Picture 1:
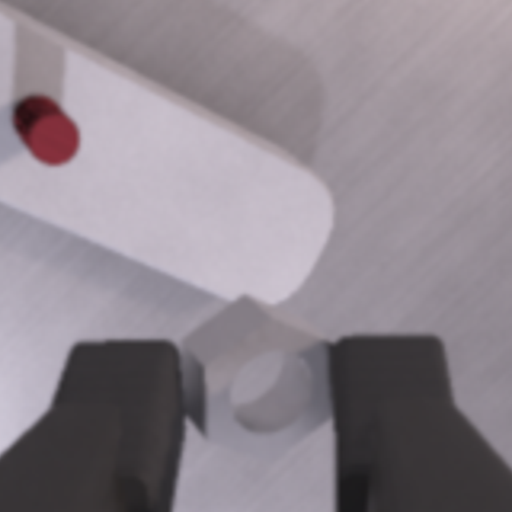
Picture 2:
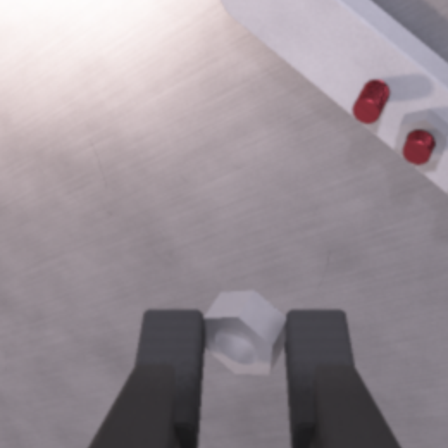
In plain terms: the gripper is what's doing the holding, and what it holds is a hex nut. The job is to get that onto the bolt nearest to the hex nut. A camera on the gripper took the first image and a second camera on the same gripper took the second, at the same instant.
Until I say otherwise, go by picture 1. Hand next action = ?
Tilt the hex nut's rear end 2° left, pivoting on its leading end. Shift the hex nut 1 mm up in the image. Then push it straight on.
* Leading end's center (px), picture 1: (243, 364)
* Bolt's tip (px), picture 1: (55, 140)
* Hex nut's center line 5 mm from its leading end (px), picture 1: (264, 385)
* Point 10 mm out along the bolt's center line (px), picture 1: (71, 159)
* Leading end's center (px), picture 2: (253, 318)
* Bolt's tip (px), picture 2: (365, 112)
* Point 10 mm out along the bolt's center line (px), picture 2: (356, 130)
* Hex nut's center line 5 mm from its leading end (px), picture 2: (241, 338)
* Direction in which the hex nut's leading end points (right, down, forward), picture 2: [0.43, -0.47, 0.77]
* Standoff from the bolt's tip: 79 mm
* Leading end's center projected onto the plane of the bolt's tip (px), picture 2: (364, 109)
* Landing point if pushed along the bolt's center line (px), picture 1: (58, 144)
